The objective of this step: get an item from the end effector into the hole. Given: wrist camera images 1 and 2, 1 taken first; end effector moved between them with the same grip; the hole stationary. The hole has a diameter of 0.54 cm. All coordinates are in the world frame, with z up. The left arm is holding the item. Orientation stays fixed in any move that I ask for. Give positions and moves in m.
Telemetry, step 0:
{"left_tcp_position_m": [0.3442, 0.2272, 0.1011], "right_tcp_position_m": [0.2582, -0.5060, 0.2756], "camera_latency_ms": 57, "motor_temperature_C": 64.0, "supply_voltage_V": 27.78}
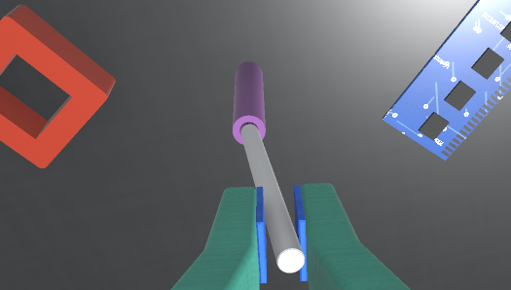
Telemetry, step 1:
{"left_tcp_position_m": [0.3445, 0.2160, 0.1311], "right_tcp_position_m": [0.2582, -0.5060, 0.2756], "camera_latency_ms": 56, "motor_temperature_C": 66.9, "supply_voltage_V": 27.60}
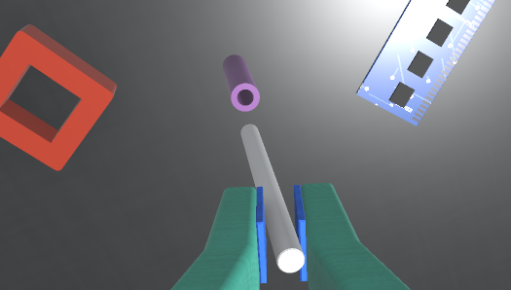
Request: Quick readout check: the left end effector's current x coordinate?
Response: 0.3445 m

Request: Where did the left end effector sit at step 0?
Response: [0.3442, 0.2272, 0.1011]

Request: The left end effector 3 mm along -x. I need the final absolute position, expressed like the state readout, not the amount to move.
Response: [0.3415, 0.2160, 0.1311]
